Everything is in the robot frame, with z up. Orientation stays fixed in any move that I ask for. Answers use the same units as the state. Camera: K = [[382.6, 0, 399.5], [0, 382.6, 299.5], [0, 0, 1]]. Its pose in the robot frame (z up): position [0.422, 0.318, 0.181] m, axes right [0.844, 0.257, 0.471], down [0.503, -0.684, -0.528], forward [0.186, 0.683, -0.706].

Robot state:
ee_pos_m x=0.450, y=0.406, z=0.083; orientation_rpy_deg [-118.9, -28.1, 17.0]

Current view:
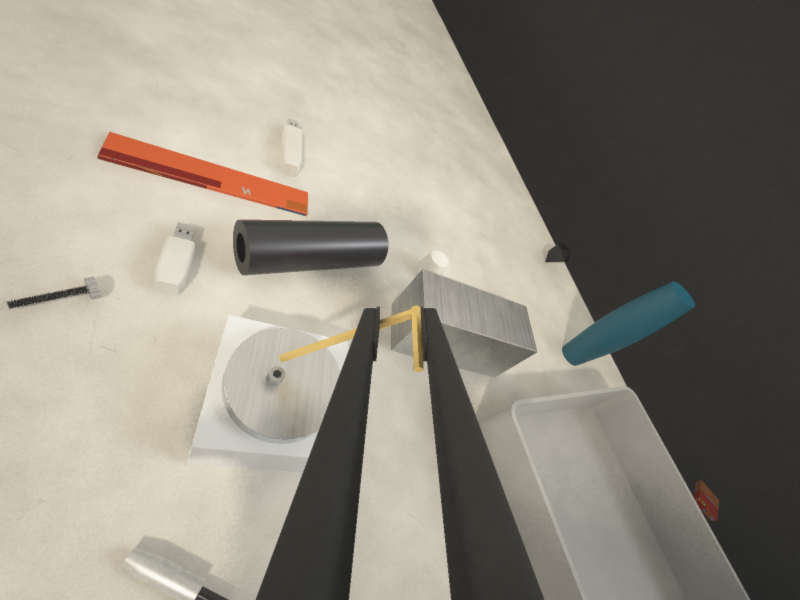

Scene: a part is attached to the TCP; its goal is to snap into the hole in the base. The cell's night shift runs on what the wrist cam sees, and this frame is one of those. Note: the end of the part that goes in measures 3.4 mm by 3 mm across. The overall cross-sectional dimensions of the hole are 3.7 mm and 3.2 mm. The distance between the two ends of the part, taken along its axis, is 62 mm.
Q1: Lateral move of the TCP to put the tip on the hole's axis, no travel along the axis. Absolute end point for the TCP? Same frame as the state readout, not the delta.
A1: x=0.452, y=0.400, z=0.083
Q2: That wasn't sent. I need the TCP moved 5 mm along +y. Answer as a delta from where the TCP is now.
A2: x=0.000, y=0.005, z=0.000
